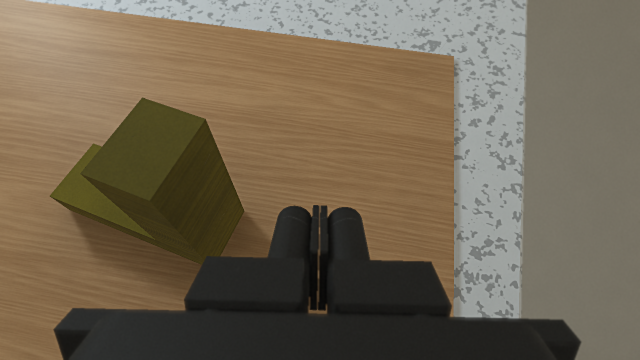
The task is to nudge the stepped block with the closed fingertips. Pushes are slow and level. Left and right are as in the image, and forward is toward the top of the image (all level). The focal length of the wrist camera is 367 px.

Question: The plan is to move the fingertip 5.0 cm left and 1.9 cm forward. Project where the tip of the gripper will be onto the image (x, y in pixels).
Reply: (168, 174)

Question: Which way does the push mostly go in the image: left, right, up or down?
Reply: left

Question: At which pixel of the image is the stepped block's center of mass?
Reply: (163, 196)

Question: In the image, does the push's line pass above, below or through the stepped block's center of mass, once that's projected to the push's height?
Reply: Through it

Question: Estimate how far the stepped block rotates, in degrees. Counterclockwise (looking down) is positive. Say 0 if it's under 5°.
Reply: 0

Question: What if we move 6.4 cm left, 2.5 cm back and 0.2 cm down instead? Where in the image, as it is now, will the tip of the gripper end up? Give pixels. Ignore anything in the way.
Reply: (92, 316)

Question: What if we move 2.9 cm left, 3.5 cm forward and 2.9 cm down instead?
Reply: (250, 176)

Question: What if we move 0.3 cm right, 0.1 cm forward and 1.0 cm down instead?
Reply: (326, 237)

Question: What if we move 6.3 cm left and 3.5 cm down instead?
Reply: (157, 262)

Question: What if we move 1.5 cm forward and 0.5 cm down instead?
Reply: (319, 195)

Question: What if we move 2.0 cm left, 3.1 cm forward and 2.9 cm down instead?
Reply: (271, 184)

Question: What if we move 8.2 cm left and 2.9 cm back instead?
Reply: (14, 330)
